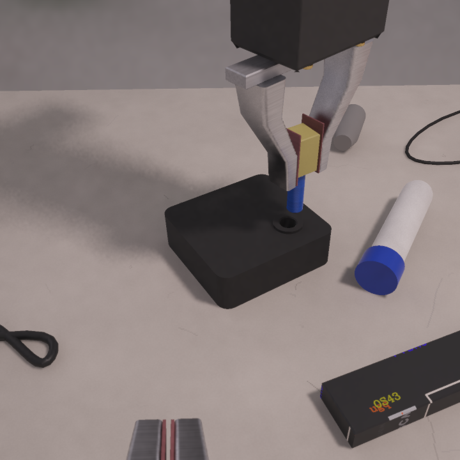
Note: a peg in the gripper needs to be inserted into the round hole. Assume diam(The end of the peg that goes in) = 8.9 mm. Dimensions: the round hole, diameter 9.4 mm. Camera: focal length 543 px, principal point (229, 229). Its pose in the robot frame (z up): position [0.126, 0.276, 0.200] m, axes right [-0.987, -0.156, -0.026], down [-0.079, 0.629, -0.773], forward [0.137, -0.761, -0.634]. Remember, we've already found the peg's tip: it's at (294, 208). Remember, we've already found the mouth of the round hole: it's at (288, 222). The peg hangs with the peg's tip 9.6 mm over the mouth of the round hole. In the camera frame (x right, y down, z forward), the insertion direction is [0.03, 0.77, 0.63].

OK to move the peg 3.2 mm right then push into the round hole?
No. That move goes the wrong way. Shift the peg 3.2 mm left. Then push it straight in.
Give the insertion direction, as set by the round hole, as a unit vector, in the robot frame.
[0.00, 0.00, -1.00]
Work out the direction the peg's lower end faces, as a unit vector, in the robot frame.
[0.01, -0.02, -1.00]
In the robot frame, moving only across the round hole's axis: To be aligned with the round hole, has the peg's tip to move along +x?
Yes
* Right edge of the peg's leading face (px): (301, 209)
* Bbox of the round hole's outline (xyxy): [279, 217, 296, 227]
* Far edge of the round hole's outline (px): (288, 217)
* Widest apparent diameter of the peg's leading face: 14 px
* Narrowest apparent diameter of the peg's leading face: 9 px
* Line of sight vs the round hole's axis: 52°
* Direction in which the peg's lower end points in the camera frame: [0.02, 0.76, 0.65]
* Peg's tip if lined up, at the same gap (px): (288, 208)
